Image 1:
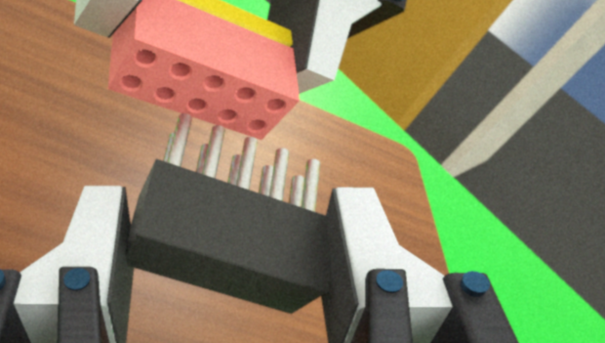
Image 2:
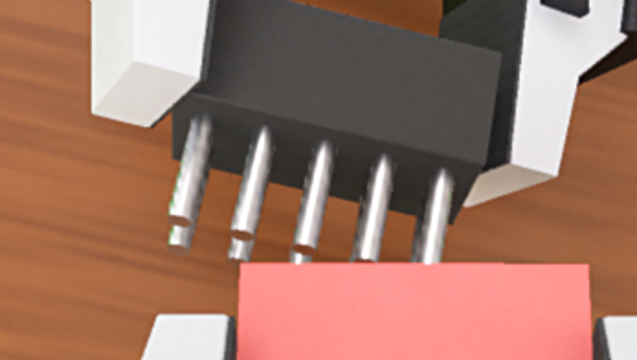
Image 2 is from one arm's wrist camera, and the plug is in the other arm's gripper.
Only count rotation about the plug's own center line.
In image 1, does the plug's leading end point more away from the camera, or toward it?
Away
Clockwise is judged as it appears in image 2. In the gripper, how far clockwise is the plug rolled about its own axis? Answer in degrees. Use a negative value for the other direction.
-18
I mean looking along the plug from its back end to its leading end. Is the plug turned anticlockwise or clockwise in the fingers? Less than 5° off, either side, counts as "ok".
Clockwise
